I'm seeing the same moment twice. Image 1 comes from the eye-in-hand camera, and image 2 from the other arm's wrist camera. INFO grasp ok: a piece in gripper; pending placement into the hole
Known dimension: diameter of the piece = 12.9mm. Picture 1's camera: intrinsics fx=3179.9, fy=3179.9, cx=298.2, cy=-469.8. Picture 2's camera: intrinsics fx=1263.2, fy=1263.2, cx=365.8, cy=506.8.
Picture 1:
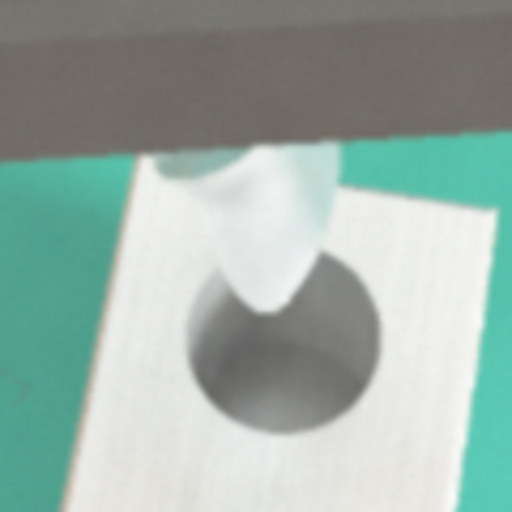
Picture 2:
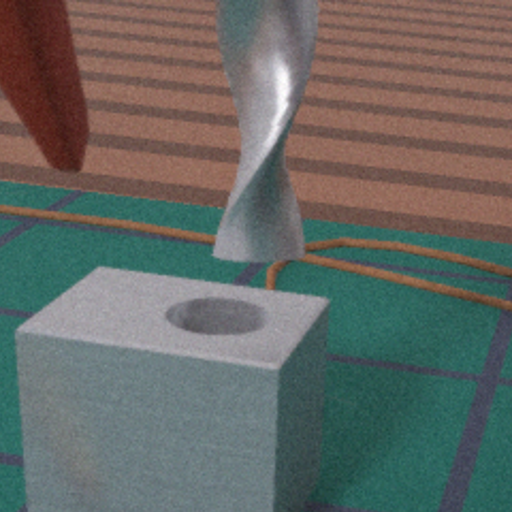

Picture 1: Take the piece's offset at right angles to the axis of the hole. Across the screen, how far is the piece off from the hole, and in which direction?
2.2 mm to the left
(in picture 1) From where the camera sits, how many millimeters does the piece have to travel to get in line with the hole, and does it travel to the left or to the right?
2.2 mm, to the right
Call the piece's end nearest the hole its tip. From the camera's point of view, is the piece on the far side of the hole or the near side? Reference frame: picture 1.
The far side
